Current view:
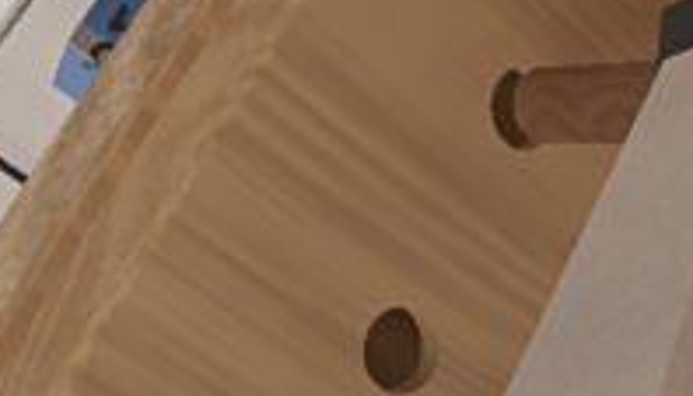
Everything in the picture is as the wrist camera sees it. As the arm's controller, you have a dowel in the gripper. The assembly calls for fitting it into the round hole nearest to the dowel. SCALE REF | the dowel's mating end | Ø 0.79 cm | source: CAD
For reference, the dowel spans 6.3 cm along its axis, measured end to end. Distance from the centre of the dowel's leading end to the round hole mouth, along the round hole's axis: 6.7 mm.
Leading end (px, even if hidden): [538, 105]
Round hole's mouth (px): [524, 108]
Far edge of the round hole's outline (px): [555, 108]
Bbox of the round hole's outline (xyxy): [490, 66, 555, 150]
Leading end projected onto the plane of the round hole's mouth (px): [497, 105]
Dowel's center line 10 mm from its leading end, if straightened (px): [606, 103]

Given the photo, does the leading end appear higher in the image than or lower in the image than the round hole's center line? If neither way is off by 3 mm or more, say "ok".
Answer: ok

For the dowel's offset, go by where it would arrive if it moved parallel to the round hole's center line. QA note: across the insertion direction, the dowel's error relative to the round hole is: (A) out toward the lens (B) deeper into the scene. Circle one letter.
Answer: A

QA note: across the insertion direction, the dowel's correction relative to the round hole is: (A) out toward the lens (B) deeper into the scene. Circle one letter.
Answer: B
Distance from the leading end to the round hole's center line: 3.7 mm
